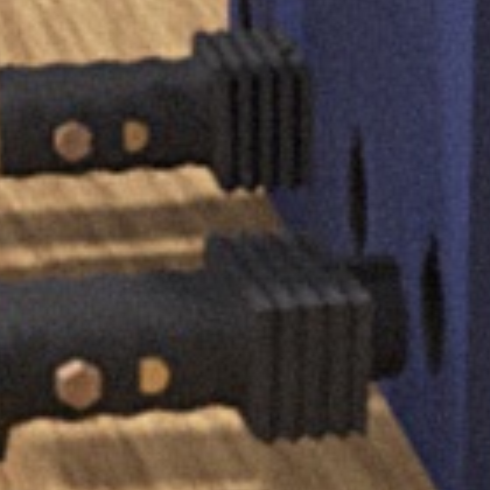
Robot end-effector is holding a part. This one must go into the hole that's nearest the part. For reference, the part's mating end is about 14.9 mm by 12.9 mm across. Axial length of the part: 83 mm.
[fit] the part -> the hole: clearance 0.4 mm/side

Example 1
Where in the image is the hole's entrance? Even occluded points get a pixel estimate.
(432, 312)
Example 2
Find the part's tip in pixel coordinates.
(394, 325)
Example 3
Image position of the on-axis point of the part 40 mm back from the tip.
(65, 348)
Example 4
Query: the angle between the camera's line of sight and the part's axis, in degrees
74°
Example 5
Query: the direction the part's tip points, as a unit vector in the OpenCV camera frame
[0.98, -0.09, 0.16]
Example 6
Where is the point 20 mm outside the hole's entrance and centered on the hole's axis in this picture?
(266, 322)
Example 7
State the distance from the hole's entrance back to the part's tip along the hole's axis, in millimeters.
4 mm
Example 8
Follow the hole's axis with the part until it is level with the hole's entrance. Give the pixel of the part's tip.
(430, 323)
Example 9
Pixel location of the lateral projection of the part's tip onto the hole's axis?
(395, 314)
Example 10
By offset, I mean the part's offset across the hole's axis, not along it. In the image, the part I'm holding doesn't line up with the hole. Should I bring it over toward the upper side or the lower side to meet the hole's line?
upper
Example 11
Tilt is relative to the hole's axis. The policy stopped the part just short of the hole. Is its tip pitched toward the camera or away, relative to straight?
Its tip is pitched away from the camera.
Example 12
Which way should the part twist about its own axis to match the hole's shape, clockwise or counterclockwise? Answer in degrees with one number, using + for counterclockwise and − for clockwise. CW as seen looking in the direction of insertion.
1
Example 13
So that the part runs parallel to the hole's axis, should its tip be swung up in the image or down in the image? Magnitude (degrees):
0°
